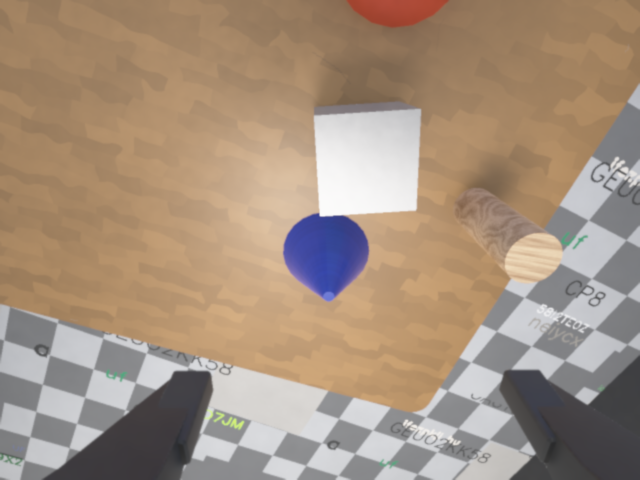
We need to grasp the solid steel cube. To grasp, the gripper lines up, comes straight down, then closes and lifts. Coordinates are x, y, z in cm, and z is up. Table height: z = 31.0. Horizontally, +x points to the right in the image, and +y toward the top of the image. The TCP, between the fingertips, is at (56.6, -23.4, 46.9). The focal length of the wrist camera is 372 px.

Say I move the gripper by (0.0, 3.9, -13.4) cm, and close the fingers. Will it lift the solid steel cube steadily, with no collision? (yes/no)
no

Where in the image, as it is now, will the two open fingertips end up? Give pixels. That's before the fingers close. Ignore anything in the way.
(268, 130) and (398, 131)

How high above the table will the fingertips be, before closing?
2.5 cm

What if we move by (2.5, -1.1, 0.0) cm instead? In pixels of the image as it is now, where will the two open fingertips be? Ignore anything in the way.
(318, 414) and (590, 412)

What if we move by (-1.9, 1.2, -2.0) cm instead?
(156, 290) and (407, 290)

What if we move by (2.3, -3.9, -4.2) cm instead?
(312, 374) and (489, 373)
